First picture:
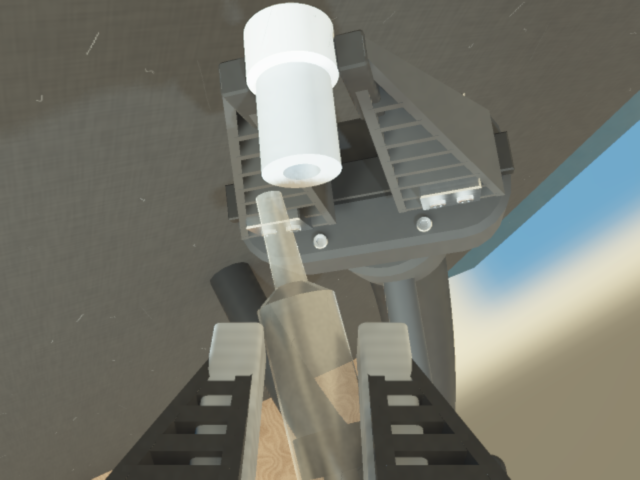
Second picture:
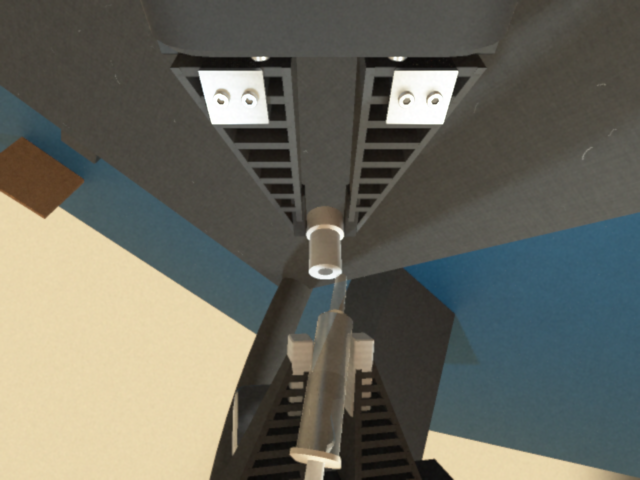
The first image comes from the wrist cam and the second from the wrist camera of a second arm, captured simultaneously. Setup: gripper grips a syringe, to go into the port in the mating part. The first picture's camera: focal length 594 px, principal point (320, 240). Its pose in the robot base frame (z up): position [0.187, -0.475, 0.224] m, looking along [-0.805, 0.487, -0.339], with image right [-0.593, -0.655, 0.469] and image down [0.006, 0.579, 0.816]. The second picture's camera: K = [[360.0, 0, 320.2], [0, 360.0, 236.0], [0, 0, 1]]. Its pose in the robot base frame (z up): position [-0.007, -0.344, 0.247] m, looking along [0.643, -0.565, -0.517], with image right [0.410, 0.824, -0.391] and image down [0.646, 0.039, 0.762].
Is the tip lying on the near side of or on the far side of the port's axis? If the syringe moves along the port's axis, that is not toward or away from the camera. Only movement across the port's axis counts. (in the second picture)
near side
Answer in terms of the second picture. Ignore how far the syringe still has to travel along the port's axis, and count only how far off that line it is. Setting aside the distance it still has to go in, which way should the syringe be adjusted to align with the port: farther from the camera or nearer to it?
Farther
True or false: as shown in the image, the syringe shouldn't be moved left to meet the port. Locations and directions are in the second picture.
False
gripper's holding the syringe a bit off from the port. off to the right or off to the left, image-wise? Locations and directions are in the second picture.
to the right
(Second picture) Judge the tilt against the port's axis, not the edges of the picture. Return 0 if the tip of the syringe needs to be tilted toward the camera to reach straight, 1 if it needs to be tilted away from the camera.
0
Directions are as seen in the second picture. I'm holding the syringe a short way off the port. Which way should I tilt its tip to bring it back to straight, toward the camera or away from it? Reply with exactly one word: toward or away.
toward
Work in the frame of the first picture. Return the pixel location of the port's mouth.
(301, 171)
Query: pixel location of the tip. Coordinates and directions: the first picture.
(268, 196)
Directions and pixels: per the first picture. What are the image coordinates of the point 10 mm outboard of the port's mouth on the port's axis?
(306, 225)
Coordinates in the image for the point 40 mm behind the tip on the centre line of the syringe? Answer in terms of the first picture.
(326, 420)
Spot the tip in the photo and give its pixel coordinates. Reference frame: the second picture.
(341, 276)
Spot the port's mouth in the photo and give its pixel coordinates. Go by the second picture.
(325, 271)
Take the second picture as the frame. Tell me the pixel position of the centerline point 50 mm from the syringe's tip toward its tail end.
(324, 401)
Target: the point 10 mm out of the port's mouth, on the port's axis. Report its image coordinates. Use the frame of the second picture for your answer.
(325, 293)
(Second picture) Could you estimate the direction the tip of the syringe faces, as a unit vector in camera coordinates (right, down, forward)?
[0.15, -0.79, 0.60]
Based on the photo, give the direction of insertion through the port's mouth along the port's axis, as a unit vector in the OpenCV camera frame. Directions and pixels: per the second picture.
[0.00, -0.84, 0.54]
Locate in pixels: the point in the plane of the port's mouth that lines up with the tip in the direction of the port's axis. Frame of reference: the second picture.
(341, 270)
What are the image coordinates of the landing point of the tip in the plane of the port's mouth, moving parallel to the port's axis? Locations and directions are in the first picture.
(267, 181)
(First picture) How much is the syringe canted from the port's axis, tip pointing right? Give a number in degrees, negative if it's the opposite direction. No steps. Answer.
-9
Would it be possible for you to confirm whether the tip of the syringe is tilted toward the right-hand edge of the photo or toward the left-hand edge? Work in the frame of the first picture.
It is tilted toward the left-hand edge.
